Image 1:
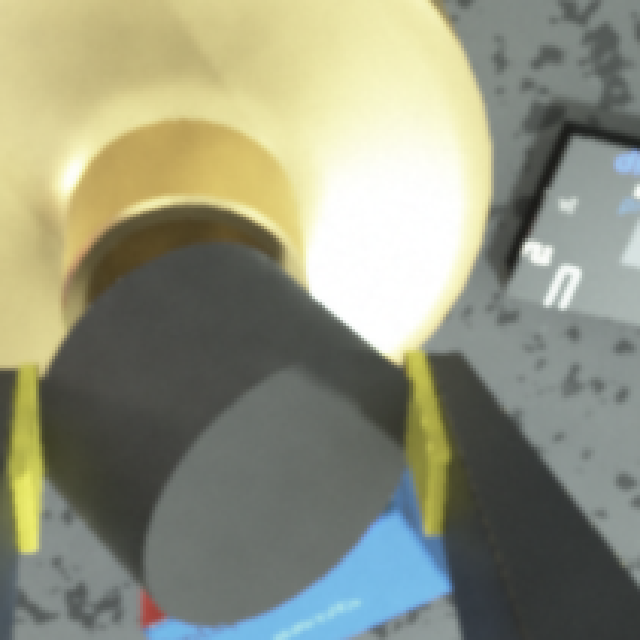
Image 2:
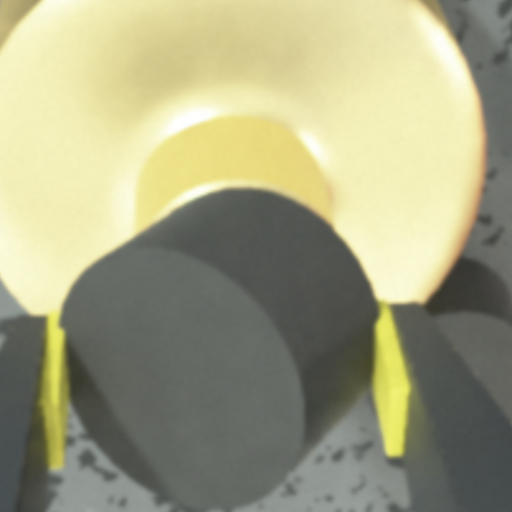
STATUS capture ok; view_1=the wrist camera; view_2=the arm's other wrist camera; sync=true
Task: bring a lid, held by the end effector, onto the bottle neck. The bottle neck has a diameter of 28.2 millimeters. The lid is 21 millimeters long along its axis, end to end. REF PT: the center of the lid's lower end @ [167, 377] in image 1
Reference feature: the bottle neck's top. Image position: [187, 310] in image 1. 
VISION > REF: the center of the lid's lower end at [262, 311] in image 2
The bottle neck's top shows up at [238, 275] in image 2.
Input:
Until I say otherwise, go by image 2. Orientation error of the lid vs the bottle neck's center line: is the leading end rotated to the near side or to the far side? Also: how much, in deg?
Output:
11° to the far side
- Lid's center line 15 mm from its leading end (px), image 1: [249, 458]
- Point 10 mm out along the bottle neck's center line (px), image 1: [190, 359]
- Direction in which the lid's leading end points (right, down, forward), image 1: [-0.58, -0.54, 0.61]
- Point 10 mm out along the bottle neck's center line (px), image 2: [242, 316]
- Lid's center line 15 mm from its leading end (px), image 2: [202, 360]
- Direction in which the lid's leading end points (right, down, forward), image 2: [0.50, -0.40, 0.77]
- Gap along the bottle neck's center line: 11.1 mm
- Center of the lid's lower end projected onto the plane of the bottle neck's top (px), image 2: [256, 264]
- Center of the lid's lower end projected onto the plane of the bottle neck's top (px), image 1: [165, 322]
